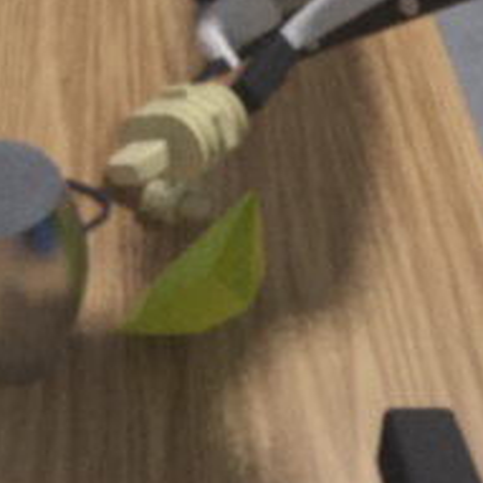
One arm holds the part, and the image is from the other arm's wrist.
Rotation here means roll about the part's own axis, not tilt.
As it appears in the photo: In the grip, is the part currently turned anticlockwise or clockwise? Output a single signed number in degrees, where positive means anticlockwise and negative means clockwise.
-10
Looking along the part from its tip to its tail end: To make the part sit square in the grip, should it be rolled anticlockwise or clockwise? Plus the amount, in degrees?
Anticlockwise, 10°
